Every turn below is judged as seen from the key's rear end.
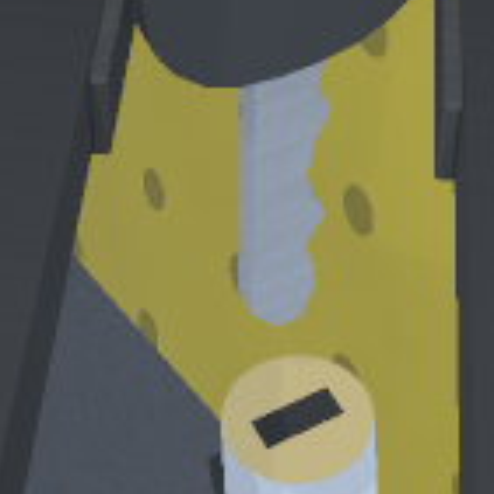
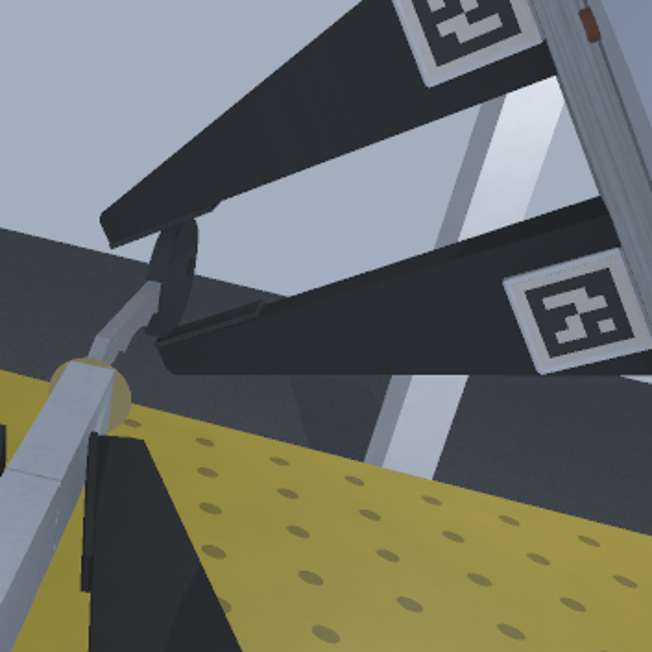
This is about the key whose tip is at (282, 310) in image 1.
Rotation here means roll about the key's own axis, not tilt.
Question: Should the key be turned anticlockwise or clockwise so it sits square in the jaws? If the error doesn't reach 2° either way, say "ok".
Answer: Clockwise

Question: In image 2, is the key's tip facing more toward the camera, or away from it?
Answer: Toward

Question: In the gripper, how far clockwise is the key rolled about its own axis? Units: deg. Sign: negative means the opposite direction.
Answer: -31
